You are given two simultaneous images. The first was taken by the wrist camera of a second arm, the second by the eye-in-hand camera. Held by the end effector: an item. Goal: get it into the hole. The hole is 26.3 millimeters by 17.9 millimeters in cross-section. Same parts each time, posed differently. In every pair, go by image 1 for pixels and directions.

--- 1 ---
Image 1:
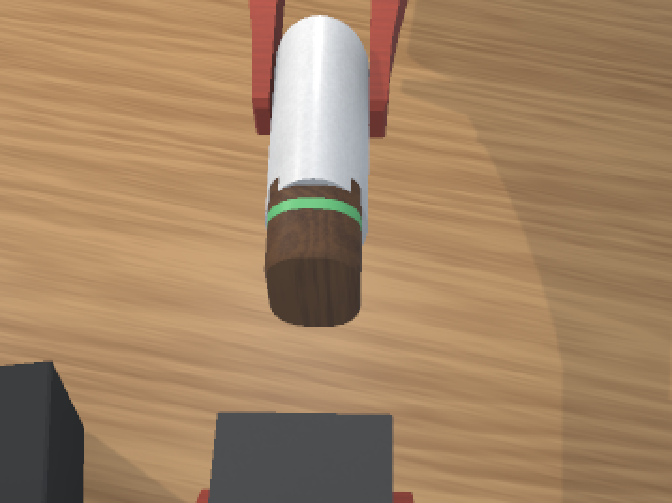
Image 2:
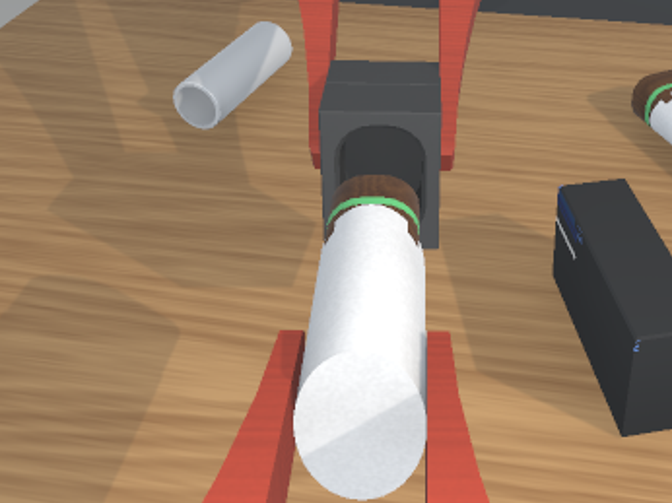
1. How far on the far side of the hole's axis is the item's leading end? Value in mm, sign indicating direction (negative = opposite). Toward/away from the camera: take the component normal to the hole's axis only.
-4.9

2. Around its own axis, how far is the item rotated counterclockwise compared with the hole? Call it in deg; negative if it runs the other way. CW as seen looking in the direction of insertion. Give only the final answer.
0.0

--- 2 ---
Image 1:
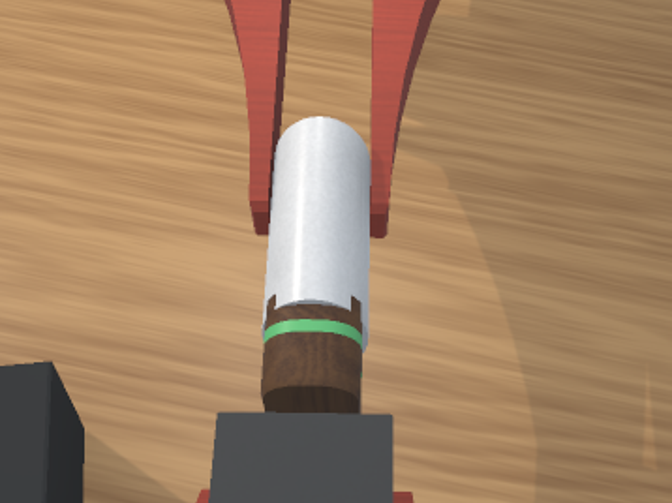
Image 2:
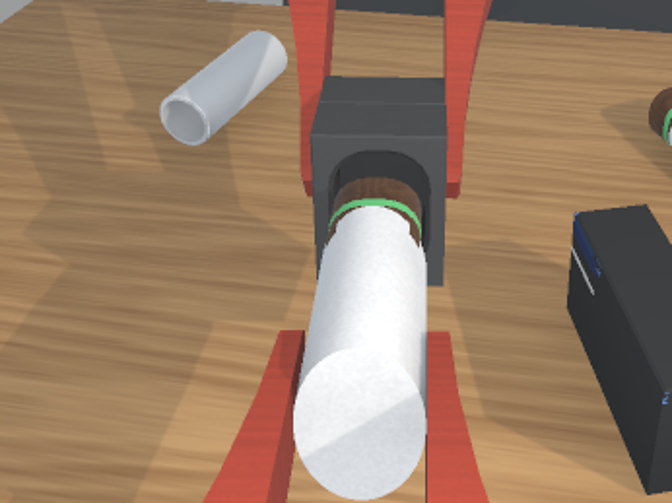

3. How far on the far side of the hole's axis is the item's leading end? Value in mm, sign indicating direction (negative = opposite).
0.0

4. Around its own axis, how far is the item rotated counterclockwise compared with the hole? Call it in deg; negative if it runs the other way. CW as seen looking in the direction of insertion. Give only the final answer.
0.0

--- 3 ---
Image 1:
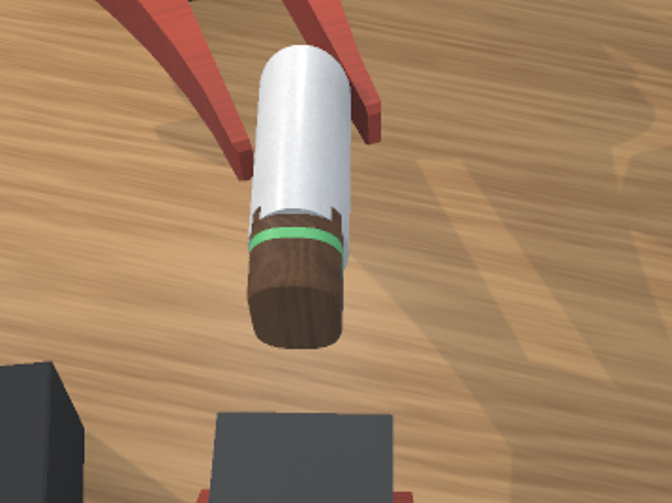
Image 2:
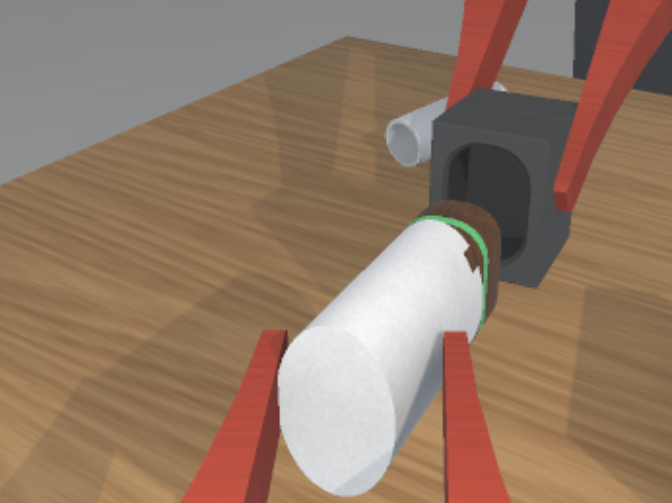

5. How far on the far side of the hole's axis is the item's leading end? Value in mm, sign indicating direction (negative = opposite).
0.8

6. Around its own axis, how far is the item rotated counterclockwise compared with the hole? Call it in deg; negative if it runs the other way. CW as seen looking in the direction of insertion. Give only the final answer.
0.0

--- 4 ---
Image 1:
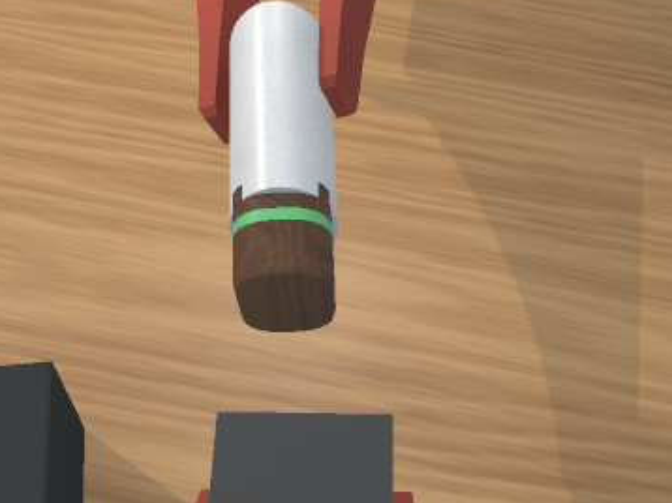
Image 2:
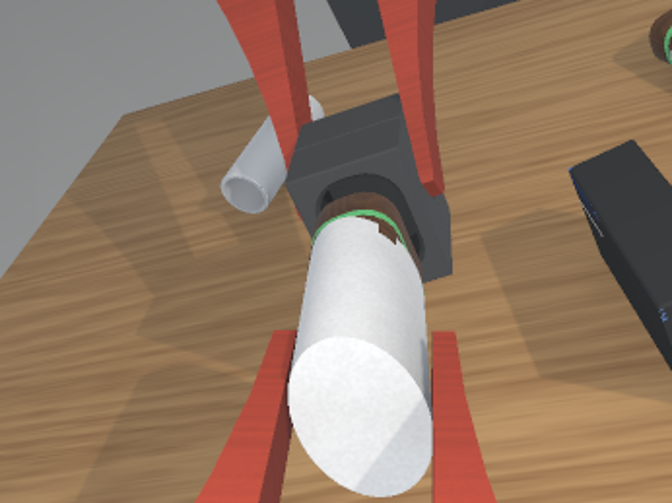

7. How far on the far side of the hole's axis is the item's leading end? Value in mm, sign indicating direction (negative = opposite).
-8.4

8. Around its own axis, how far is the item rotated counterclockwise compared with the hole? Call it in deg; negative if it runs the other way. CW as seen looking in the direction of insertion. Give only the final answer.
0.2

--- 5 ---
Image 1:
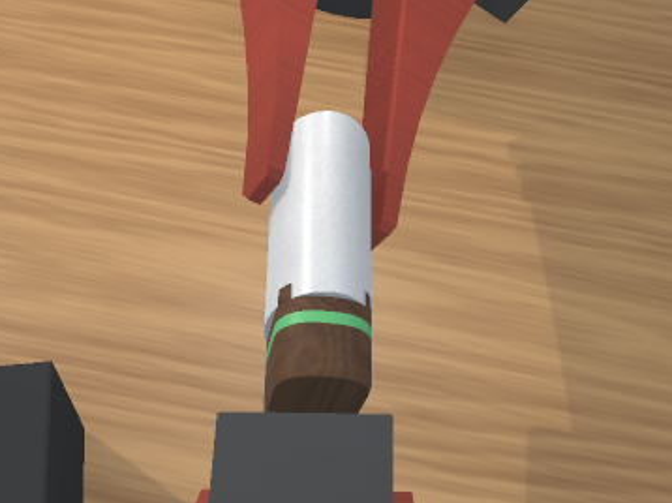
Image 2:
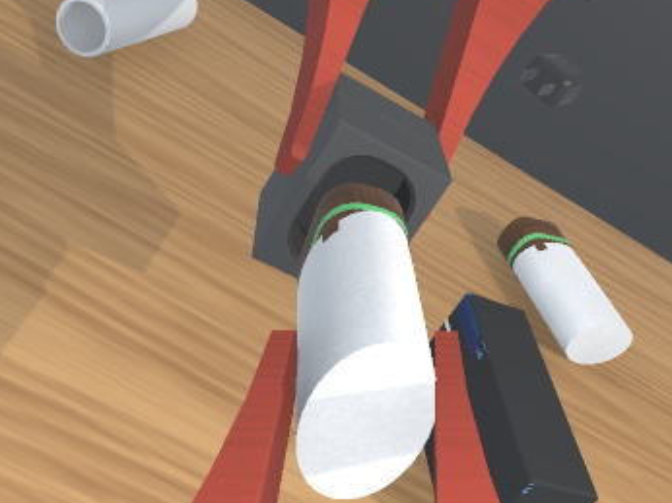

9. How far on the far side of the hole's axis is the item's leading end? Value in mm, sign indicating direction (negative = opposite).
0.1

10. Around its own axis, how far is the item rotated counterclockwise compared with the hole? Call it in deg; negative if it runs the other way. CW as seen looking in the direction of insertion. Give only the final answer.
12.2
